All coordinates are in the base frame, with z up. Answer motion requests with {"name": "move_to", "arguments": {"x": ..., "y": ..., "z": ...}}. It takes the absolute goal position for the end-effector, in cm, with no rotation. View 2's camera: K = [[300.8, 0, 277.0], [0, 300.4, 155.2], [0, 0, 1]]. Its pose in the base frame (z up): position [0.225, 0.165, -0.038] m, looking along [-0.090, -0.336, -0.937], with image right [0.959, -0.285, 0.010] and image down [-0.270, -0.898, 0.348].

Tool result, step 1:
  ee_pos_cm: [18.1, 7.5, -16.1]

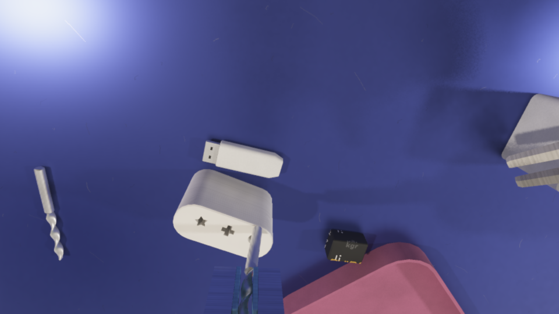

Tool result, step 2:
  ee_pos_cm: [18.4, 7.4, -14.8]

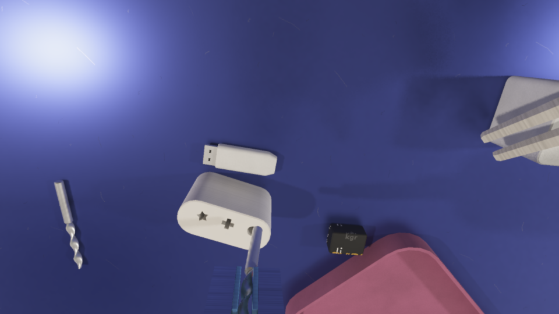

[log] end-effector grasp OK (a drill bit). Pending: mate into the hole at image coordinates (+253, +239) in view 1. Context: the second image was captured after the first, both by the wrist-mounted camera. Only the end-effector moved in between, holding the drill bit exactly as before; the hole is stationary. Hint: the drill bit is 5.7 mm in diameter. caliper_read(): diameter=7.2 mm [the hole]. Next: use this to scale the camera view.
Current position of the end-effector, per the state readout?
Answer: [18.4, 7.4, -14.8]
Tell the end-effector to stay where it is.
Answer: {"name": "move_to", "arguments": {"x": 18.4, "y": 7.4, "z": -14.8}}
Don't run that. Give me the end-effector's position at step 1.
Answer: [18.1, 7.5, -16.1]
